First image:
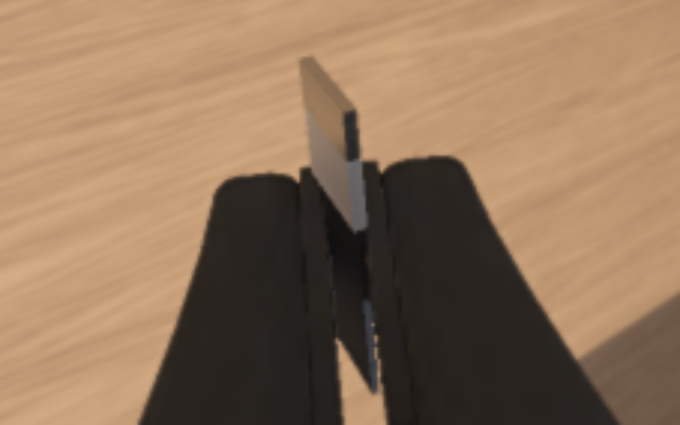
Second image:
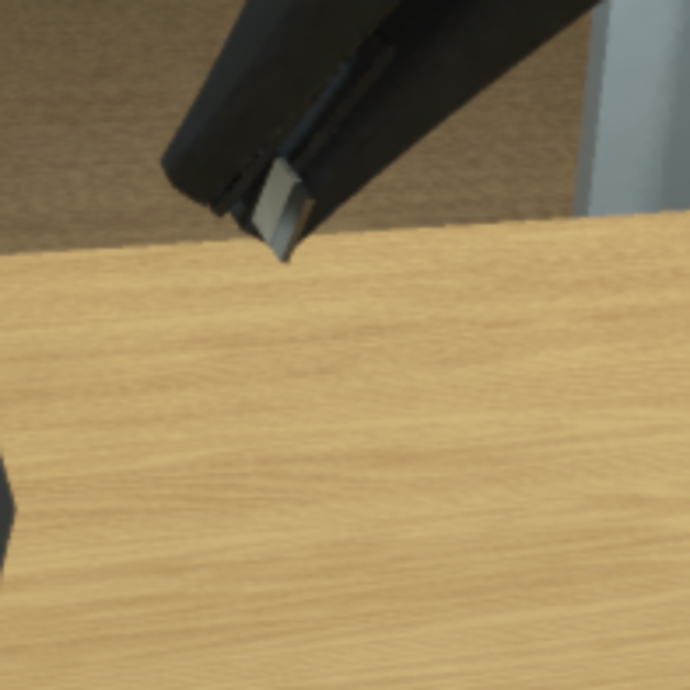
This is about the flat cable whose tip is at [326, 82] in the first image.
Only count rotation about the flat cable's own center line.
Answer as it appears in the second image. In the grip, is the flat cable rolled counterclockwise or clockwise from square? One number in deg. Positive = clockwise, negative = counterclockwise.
-19.1

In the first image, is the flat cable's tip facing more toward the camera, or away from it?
Toward

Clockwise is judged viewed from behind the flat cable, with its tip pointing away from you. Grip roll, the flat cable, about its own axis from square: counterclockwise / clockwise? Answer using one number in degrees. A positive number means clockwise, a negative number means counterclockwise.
19.1
